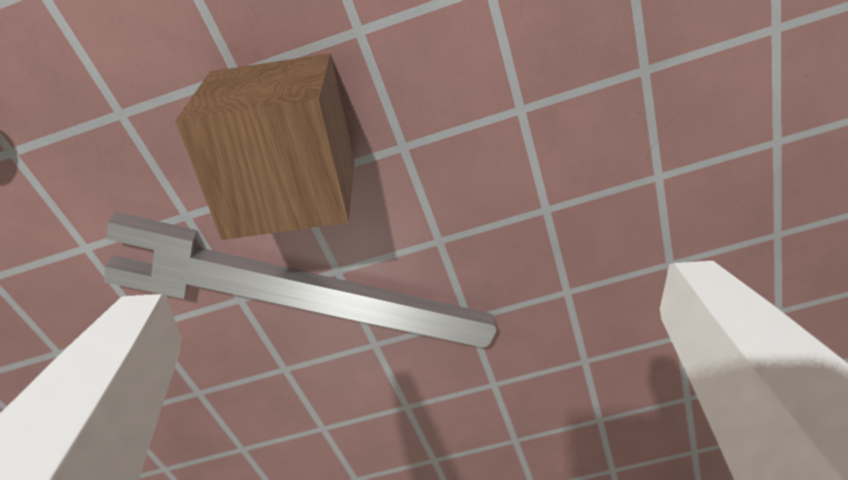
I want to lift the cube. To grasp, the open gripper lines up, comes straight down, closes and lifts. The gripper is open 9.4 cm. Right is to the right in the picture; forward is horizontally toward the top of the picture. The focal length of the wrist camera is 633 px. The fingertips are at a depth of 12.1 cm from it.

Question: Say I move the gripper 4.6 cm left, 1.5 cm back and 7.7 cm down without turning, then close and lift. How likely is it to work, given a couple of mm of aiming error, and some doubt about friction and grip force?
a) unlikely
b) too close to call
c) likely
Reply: a
